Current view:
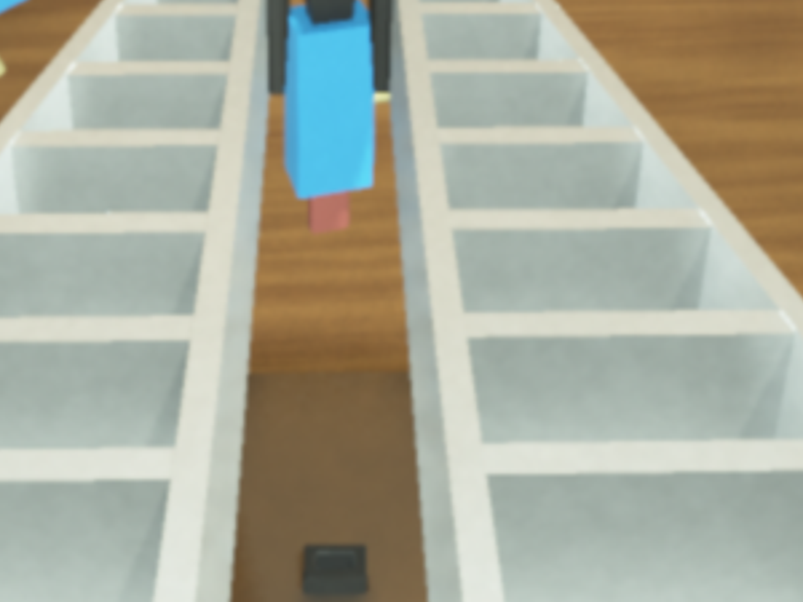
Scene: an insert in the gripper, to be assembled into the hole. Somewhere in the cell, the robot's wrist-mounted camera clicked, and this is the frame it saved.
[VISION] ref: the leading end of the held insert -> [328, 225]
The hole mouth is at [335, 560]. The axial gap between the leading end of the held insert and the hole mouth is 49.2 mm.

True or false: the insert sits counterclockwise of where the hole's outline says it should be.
True.
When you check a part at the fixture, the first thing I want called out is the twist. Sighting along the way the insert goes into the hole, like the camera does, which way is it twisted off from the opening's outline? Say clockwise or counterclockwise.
counterclockwise
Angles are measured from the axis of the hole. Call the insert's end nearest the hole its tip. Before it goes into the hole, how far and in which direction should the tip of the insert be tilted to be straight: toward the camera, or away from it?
4° toward the camera
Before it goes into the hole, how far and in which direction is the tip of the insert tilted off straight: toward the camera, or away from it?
4° away from the camera
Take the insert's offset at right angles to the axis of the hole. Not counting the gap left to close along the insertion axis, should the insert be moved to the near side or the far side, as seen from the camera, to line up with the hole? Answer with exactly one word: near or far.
near
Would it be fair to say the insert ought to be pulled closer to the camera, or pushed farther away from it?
pulled
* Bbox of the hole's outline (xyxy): [315, 551, 354, 568]
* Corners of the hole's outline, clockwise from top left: [315, 552], [354, 551], [354, 568], [315, 568]
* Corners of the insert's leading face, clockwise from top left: [306, 223], [344, 216], [349, 227], [311, 234]
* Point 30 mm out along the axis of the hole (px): [335, 372]
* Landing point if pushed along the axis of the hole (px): [327, 541]
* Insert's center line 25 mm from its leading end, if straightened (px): [328, 40]
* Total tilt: 4 degrees
